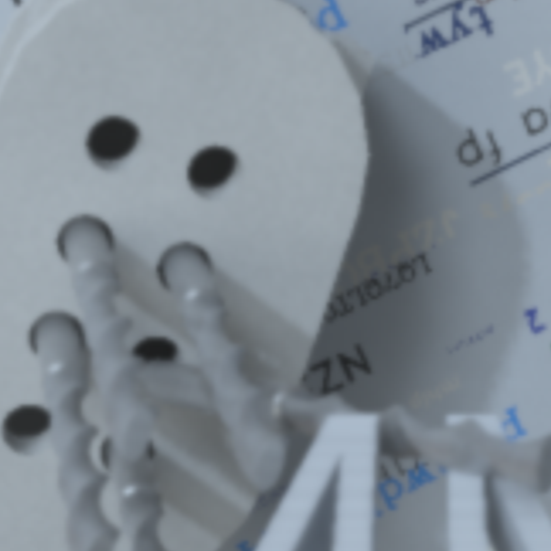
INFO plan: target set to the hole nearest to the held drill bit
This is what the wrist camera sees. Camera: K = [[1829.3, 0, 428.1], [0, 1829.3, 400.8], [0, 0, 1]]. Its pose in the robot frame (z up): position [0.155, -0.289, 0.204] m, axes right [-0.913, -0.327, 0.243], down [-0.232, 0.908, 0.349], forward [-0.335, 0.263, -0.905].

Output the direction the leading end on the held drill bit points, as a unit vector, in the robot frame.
[0.21, 0.31, -0.93]
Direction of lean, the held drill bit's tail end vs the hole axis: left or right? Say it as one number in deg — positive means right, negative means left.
20
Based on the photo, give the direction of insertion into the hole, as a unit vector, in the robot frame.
[0.00, 0.00, -1.00]
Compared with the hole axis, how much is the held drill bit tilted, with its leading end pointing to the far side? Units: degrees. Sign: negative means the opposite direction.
9
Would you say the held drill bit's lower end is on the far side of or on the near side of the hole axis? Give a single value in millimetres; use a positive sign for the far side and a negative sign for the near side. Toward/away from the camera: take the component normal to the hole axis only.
1.1
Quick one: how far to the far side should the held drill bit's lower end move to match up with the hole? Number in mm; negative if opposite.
-1.1
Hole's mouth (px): (155, 361)
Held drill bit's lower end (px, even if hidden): (156, 380)
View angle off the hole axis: 20°
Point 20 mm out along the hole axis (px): (179, 435)
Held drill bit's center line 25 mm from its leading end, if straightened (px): (187, 478)
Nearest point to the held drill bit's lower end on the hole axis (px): (157, 368)
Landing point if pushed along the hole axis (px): (153, 373)
